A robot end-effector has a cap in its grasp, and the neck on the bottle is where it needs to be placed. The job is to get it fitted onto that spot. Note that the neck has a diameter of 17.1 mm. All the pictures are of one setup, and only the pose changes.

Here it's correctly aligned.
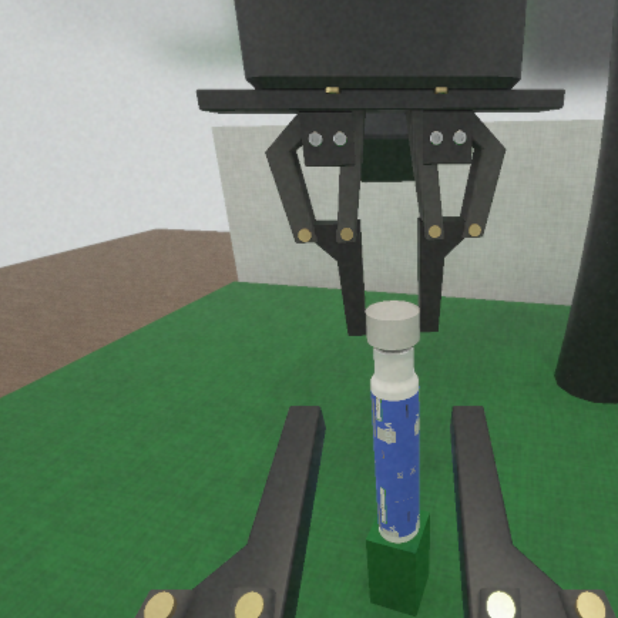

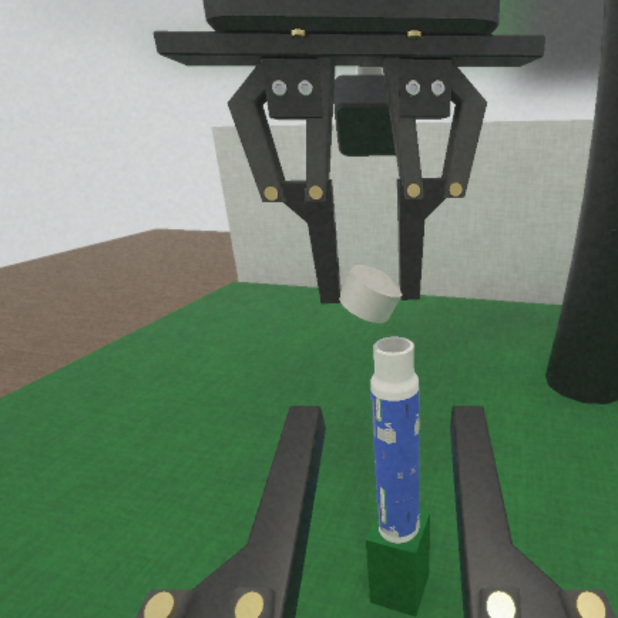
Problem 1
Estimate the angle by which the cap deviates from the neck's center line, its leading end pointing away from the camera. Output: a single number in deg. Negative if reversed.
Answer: 7
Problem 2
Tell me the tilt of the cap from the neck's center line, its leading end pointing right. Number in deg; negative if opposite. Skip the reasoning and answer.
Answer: -28
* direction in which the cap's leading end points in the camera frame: [-0.47, 0.78, 0.40]

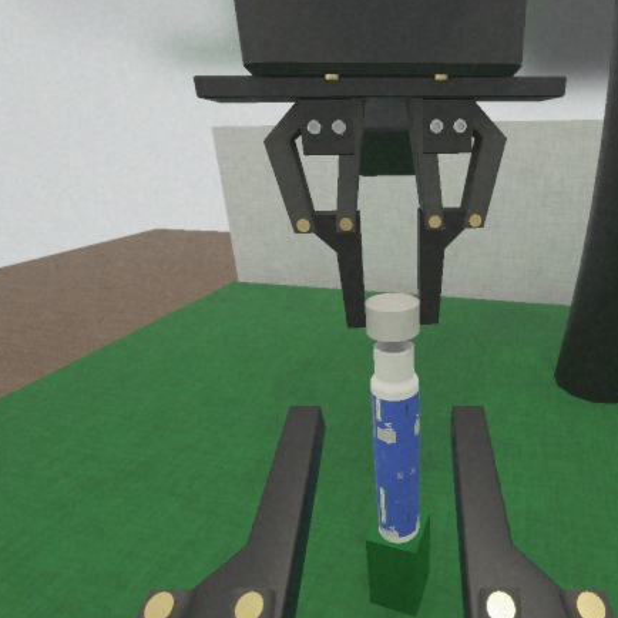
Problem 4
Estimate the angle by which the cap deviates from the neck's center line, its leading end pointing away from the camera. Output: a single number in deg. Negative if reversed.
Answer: 0
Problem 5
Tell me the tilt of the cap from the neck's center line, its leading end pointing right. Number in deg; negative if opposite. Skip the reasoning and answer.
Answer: 0
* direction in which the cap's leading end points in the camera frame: [0.01, 0.92, 0.39]
